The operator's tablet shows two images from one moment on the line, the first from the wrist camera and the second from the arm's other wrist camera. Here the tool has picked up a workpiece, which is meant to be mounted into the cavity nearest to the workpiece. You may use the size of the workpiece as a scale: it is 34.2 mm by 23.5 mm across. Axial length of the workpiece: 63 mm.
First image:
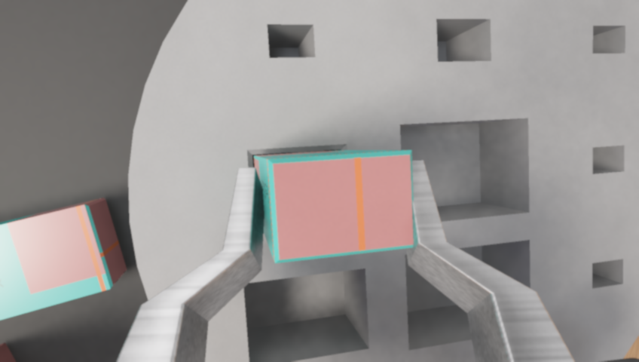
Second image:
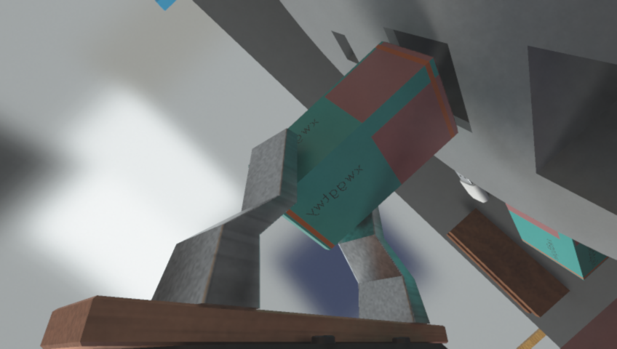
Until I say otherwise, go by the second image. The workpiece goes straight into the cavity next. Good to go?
Yes. It's lined up and straight, so push it straight in.
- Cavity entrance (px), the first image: [300, 183]
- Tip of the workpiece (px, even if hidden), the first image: [301, 183]
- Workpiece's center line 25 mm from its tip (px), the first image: [314, 190]
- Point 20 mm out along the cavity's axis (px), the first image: [310, 188]
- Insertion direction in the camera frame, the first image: [-0.21, -0.08, 0.97]
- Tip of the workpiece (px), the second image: [423, 86]
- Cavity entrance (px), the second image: [428, 81]
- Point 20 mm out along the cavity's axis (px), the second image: [385, 120]
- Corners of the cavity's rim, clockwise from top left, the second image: [388, 32], [443, 47], [466, 127], [418, 103]
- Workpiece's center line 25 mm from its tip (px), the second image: [369, 135]
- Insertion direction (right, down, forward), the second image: [0.74, -0.68, -0.02]
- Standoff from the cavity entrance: 2.5 mm
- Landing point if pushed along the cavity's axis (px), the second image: [428, 81]
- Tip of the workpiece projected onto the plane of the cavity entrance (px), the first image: [300, 183]
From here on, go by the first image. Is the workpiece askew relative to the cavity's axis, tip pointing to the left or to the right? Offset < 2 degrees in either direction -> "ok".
ok
